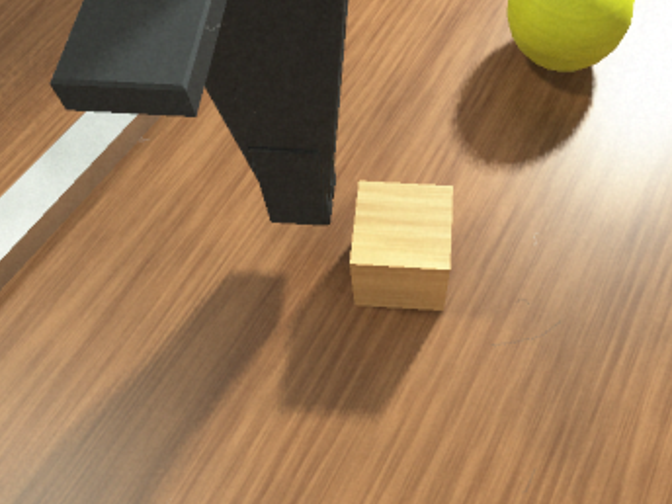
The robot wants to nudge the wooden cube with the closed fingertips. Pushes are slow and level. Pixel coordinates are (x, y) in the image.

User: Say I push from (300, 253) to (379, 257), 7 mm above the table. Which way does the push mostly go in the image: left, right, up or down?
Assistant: right

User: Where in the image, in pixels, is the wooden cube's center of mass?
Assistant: (402, 247)

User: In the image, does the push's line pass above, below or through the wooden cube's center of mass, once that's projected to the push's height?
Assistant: Through it

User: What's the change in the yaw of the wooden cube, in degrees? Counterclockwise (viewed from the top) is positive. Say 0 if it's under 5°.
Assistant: 0
